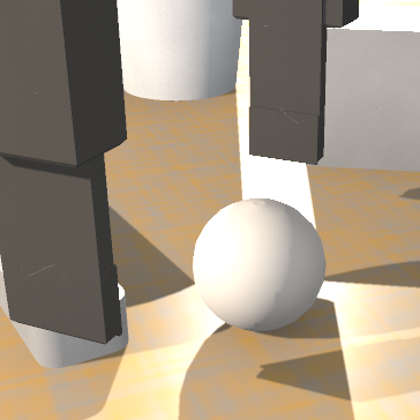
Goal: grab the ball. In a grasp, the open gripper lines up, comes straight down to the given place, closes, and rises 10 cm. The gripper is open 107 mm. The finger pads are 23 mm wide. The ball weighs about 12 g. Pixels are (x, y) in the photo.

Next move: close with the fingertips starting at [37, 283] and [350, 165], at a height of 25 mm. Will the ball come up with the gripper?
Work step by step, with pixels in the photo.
Way in: clear.
The fingers overlap it by 8 mm from their tips.
They meet a corner or a slope.
That's too steep for friction to hold.
Answer: No.
